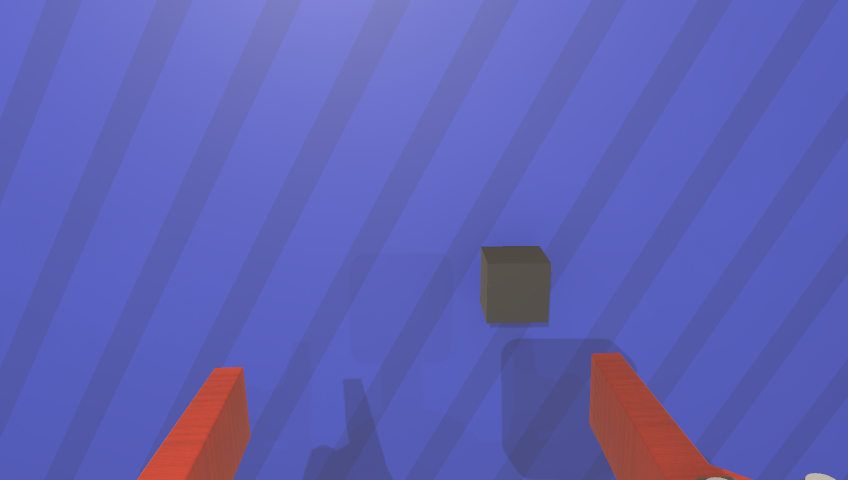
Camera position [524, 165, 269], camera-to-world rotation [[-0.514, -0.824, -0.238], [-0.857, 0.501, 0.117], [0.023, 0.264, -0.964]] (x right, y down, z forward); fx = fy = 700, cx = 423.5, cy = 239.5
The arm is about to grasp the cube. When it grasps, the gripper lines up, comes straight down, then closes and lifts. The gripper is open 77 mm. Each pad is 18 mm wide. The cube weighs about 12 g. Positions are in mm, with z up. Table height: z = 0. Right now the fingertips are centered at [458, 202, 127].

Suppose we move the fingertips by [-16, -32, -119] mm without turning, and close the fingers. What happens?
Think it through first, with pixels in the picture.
Open fingertips: [406, 243] and [604, 236]
Their height above the table: 7 mm
Way in: clear.
The fingers overlap it by 16 mm from their tips.
Width at the pads: 23 mm
Once gripped, the pads press on it head-on.
Weight: about 12 g
Center of mass: [513, 283], 11 mm horizontally from the middle of where it's gripped
The pads can hold that.
Answer: It's held firmly, and lifts cleanly.

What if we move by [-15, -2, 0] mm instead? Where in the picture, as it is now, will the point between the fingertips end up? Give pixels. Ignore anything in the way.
[461, 441]
